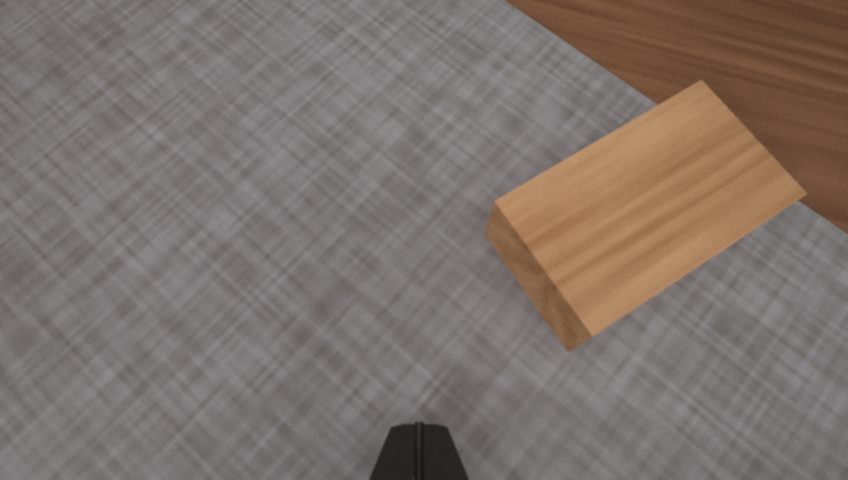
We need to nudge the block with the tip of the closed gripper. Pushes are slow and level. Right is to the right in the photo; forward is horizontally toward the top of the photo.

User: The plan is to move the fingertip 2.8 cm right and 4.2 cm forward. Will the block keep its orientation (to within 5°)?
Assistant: No.
